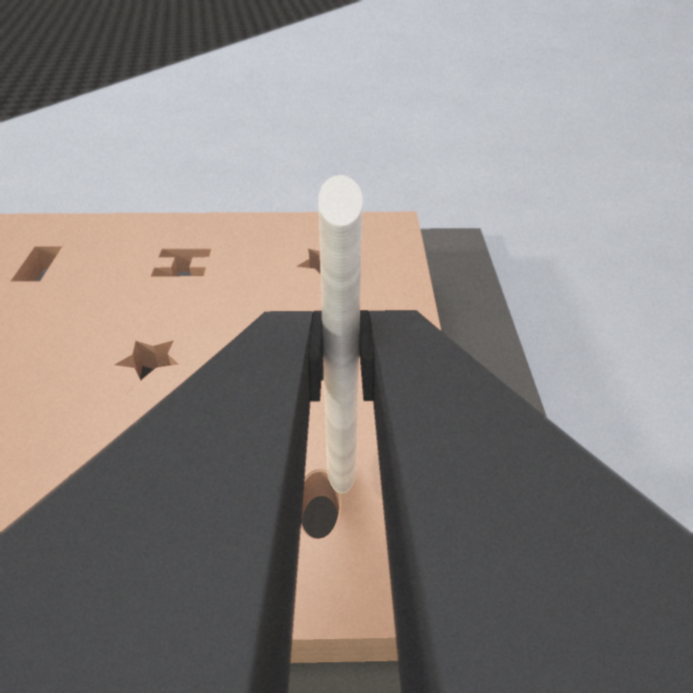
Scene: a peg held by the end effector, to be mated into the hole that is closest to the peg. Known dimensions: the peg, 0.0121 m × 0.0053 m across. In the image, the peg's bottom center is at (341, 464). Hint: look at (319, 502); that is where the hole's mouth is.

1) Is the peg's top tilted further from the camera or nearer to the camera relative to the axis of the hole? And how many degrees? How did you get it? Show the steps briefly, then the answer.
Bottom at (341, 464)
50 mm back along its center line: (340, 207)
If it were straight, that would be at (339, 201)
The difference has a component of 6.5 px nearer to the camera
At about 3.89 px/mm, that's 6.5 / 3.89 = 1.7 mm
Its top leans asin(1.7 / 50) = 2° that way, so its bottom points further from the camera
=> Nearer, 2 degrees
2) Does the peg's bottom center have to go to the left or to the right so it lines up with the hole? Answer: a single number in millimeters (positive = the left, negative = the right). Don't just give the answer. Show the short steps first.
Bottom at (341, 464), hole at (319, 502)
Gap along the axis ≈ 4.0 mm
Pushed straight in, it lands at (342, 478)
Its miss has a component of 23.6 px to the right
Scale that way ≈ 5.72 px/mm
Offset = 23.6 / 5.72 = 4.1 mm
=> +4.1
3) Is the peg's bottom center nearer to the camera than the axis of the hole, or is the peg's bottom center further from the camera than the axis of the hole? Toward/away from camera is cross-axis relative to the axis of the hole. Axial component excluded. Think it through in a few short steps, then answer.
Bottom at (341, 464), hole at (319, 502)
Gap along the axis ≈ 4.0 mm
Pushed straight in, it lands at (342, 478)
Its miss has a component of 22.5 px further from the camera
Scale that way ≈ 4.68 px/mm
Offset = 22.5 / 4.68 = 4.8 mm
=> Further
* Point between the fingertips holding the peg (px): (341, 329)
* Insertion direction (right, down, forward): [-0.01, 0.76, 0.65]
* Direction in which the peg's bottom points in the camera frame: [-0.01, 0.74, 0.67]
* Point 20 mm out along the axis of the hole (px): (315, 422)
